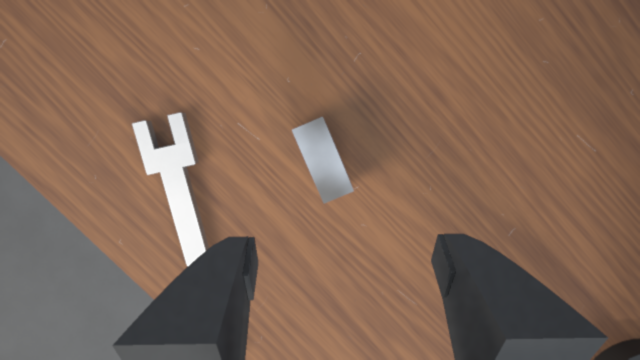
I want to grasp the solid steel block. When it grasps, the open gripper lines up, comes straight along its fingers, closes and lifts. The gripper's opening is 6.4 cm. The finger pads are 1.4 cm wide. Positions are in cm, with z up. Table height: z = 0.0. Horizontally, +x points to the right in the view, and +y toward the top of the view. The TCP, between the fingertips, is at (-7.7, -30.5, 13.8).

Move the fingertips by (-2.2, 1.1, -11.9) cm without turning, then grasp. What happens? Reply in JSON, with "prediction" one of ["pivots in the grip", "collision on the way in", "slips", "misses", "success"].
{"prediction": "collision on the way in"}

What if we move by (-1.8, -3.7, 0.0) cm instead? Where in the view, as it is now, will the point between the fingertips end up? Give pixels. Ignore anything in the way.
(297, 344)

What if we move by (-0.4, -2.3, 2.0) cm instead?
(335, 336)

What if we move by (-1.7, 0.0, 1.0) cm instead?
(295, 257)

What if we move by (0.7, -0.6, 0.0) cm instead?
(365, 262)
